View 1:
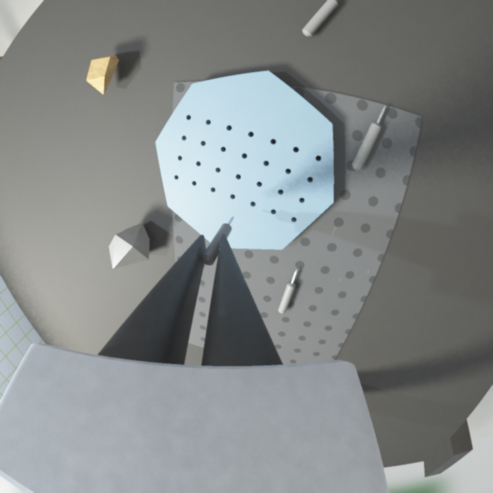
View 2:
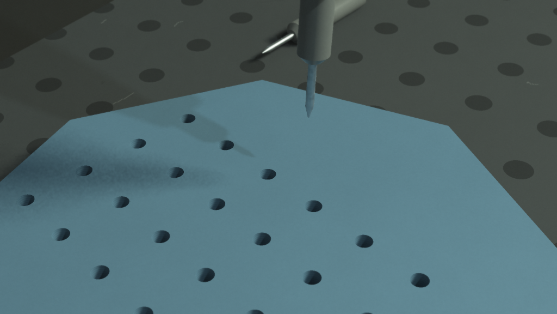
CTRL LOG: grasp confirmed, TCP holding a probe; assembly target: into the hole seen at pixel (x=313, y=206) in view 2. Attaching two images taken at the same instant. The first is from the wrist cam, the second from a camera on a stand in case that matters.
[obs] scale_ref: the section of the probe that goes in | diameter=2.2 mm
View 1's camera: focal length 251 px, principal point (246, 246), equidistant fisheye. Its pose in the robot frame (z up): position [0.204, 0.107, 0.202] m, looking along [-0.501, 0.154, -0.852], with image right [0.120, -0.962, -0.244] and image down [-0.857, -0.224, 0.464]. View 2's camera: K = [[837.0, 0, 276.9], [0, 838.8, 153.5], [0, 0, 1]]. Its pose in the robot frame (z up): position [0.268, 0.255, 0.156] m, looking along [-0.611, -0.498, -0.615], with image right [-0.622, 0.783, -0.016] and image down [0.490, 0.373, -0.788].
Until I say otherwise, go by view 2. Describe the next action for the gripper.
Tilt the probe's back end 3° to the left and 6° toward the viewer, pivoting on its tip. Shift the probe 1.5 mm to the right and 11.1 mm toward the viewer. Then guide it straight in.
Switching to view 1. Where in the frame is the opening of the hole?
(232, 196)
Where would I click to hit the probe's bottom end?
(233, 216)
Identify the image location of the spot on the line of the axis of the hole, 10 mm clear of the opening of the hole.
(228, 200)
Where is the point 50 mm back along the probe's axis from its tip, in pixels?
(210, 255)
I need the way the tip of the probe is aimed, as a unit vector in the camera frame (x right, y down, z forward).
[0.24, -0.57, 0.79]
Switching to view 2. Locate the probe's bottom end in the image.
(308, 117)
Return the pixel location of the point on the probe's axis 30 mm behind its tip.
(317, 6)
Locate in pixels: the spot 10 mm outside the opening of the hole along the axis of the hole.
(313, 176)
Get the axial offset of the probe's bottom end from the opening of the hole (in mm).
20.3 mm
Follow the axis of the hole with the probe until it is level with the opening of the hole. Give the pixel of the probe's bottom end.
(308, 178)
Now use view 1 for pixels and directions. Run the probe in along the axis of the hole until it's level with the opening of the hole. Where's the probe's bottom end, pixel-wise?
(240, 207)
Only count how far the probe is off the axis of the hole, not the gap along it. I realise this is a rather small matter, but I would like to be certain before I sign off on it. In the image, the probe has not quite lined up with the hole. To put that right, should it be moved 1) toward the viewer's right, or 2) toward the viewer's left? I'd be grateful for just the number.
2
